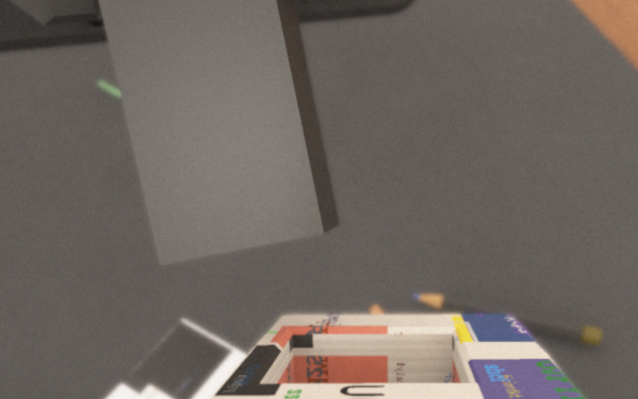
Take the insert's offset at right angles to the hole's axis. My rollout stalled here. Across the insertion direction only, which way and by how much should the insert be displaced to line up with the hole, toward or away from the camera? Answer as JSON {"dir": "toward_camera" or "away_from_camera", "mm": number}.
{"dir": "toward_camera", "mm": 10.3}

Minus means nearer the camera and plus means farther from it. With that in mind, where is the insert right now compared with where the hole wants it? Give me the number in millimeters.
+10.3 mm

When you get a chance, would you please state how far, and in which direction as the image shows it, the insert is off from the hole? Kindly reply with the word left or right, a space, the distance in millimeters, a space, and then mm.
left 13.3 mm

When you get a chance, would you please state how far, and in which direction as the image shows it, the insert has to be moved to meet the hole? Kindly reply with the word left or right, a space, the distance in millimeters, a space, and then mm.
right 13.3 mm

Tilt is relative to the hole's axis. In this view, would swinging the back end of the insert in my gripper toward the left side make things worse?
Yes

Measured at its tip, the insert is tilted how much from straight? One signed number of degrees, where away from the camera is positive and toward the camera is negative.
-3°

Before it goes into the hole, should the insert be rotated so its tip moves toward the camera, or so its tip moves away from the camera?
It should be rotated so its tip moves away from the camera.

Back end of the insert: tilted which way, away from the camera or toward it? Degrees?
Away from the camera, 3°
